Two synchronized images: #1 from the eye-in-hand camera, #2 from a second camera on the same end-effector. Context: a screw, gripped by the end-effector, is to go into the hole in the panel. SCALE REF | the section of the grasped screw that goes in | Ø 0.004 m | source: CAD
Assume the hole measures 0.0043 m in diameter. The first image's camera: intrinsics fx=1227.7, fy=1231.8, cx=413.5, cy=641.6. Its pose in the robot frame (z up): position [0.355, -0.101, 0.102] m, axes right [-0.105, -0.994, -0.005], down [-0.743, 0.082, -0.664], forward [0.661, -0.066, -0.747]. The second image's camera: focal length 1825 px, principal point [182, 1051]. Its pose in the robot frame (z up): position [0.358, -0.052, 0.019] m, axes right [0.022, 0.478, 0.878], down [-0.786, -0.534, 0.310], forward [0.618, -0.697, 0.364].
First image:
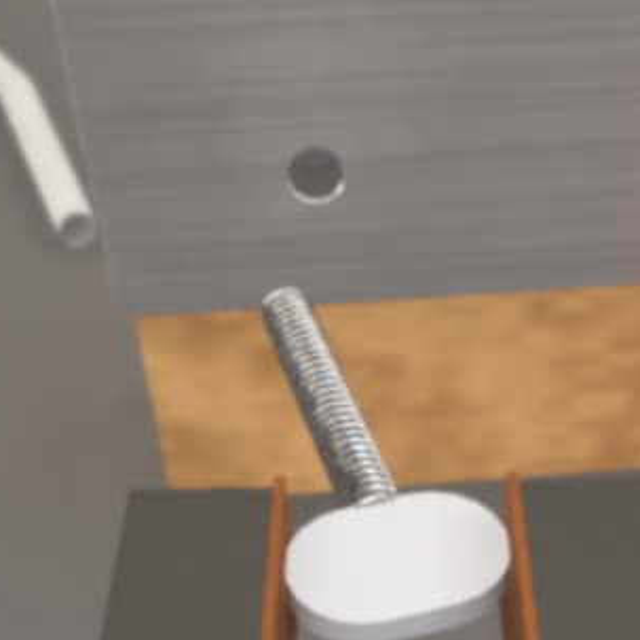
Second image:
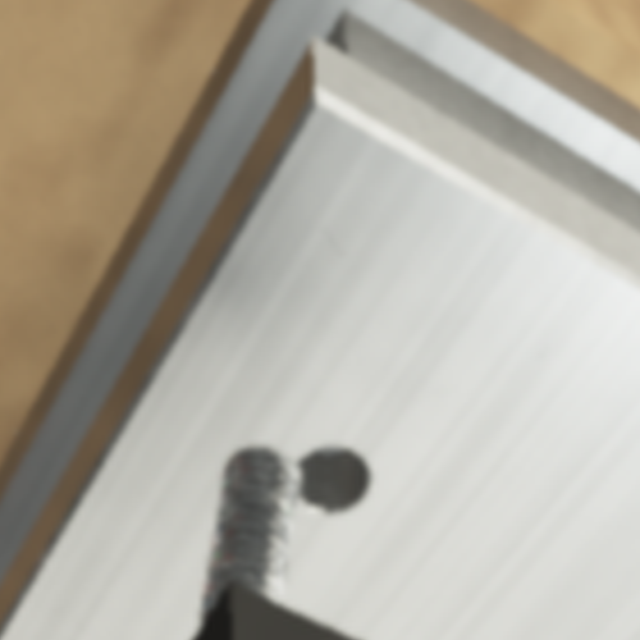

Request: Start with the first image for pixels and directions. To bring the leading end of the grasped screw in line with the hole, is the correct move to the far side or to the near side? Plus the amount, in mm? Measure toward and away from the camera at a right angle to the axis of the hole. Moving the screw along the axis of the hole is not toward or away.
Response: Near side, 6.6 mm
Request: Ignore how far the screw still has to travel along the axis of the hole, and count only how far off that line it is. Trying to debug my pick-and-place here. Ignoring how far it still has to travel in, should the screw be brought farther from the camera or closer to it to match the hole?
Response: Closer
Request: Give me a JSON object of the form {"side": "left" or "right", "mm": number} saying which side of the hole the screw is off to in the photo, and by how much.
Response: {"side": "left", "mm": 3.4}
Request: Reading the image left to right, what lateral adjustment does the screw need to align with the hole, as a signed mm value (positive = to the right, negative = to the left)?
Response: +3.4 mm
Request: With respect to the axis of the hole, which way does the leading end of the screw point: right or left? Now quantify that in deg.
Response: Left, 12°
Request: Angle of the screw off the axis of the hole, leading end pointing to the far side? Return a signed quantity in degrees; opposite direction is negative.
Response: -1
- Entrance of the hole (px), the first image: [316, 175]
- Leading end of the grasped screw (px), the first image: [284, 308]
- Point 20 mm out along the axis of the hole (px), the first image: [331, 319]
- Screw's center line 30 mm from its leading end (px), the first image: [398, 569]
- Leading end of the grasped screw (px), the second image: [262, 471]
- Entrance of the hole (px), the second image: [331, 480]
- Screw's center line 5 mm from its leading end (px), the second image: [250, 544]
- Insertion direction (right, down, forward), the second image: [0.02, -0.79, 0.62]
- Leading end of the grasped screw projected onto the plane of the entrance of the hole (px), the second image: [261, 382]
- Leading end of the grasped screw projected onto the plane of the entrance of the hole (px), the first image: [281, 252]
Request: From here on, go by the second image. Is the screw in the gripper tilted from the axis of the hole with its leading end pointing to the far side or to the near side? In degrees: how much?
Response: Near side, 10°
